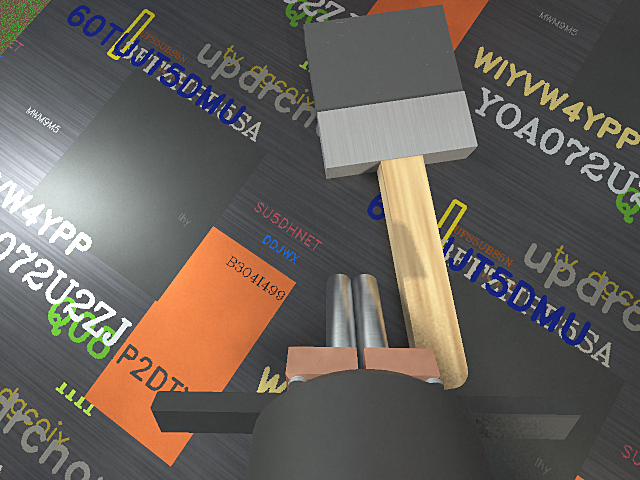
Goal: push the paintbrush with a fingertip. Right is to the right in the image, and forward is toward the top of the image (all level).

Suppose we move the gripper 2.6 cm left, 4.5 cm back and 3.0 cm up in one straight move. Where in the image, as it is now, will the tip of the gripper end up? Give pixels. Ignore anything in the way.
[275, 432]

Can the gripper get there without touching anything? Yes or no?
Yes

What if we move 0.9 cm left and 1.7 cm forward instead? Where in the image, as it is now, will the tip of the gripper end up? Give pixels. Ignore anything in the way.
[328, 247]
